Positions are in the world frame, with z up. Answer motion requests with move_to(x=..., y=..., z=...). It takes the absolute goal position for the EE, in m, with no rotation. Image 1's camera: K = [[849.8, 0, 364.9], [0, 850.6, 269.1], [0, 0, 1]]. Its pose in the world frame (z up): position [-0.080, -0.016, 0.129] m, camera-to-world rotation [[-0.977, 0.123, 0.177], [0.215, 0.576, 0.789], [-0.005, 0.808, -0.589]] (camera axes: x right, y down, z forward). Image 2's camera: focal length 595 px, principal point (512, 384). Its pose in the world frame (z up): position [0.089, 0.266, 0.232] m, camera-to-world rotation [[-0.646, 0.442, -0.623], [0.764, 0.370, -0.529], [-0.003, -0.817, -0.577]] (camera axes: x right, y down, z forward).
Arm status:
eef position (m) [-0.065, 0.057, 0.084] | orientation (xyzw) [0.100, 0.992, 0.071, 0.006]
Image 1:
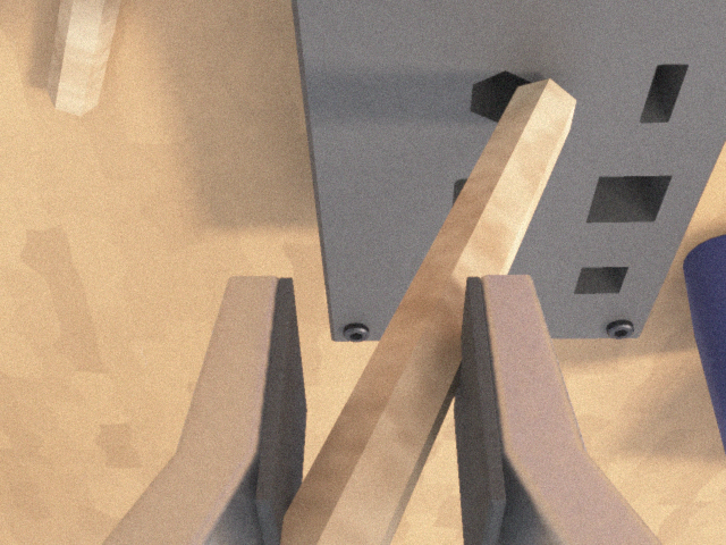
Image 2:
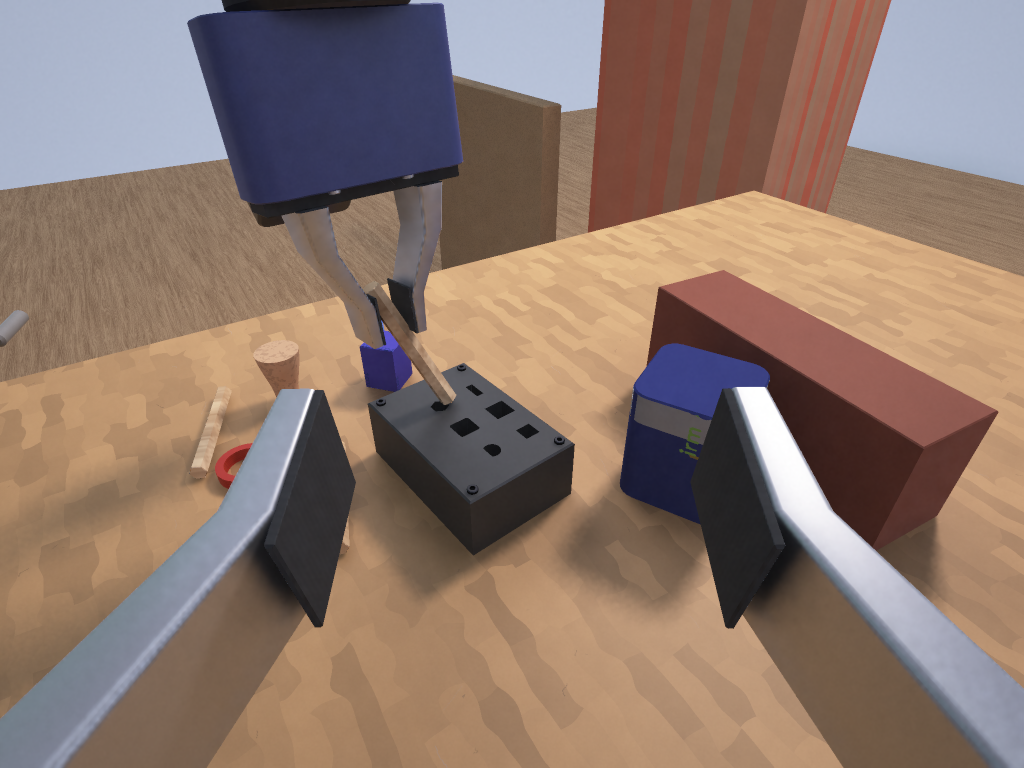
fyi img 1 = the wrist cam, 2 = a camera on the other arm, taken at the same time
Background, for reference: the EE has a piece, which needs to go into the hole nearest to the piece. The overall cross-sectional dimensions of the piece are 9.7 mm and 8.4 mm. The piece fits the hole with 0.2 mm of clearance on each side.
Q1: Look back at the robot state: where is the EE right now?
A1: [-0.065, 0.057, 0.084]
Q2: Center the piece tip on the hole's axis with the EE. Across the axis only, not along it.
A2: move_to(x=-0.059, y=0.056, z=0.084)
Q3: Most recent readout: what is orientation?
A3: [0.100, 0.992, 0.071, 0.006]
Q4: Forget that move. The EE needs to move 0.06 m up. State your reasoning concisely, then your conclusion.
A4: Now at [-0.065, 0.057, 0.084]
Move by [0.000, 0.000, 0.060]
x: -0.065 + 0.000 = -0.065
y: 0.057 + 0.000 = 0.057
z: 0.084 + 0.060 = 0.144
Answer: move_to(x=-0.065, y=0.057, z=0.144)
